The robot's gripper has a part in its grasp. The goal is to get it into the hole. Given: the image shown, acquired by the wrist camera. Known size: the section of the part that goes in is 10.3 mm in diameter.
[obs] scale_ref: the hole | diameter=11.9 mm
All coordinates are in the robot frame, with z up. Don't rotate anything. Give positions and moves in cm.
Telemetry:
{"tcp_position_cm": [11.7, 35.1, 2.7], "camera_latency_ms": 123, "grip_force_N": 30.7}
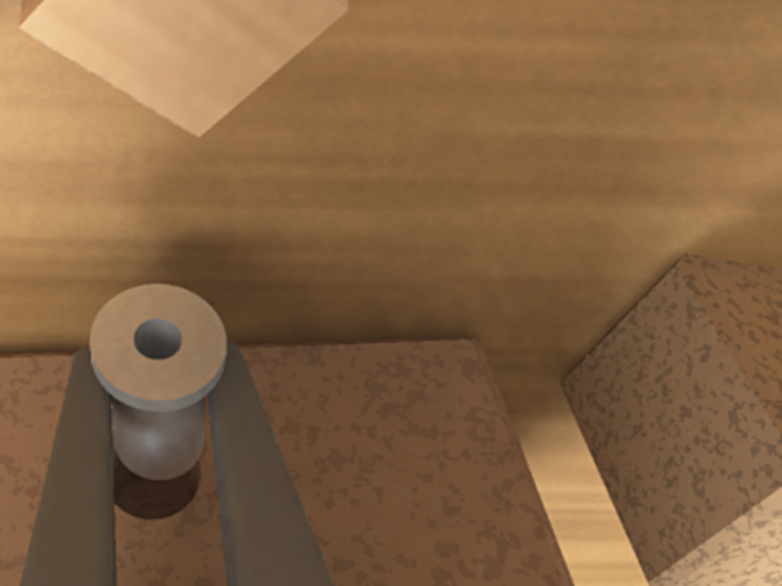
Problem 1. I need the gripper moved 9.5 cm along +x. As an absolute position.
[21.2, 35.1, 2.7]
